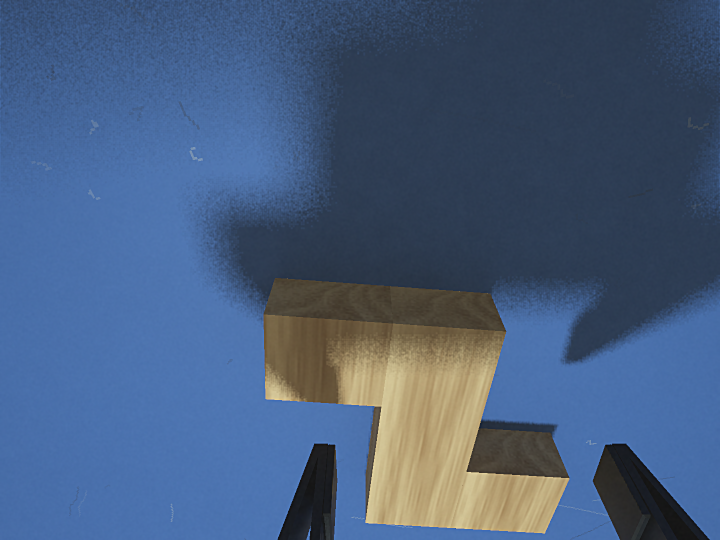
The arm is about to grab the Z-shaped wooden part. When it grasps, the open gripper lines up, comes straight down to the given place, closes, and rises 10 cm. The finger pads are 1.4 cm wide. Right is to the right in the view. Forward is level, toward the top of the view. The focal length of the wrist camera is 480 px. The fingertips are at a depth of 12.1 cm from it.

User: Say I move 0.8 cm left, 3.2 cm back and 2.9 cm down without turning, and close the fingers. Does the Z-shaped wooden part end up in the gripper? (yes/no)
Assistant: no
